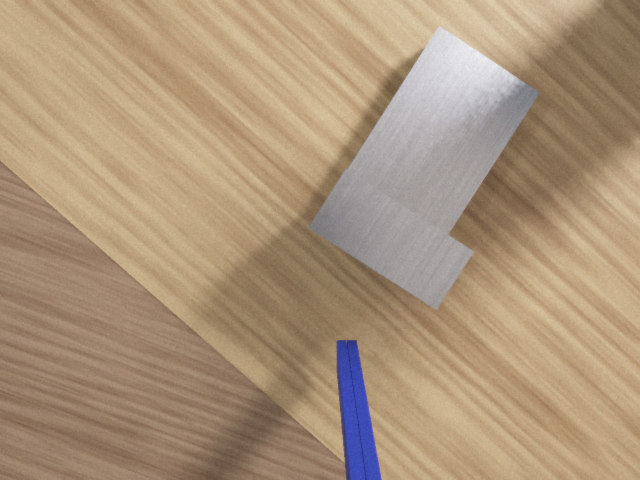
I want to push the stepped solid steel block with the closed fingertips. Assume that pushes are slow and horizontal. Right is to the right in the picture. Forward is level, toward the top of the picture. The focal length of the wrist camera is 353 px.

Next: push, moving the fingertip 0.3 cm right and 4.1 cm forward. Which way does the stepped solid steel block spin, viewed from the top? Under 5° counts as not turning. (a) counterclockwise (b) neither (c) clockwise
c

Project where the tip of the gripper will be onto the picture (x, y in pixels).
[354, 239]

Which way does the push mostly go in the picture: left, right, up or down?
up
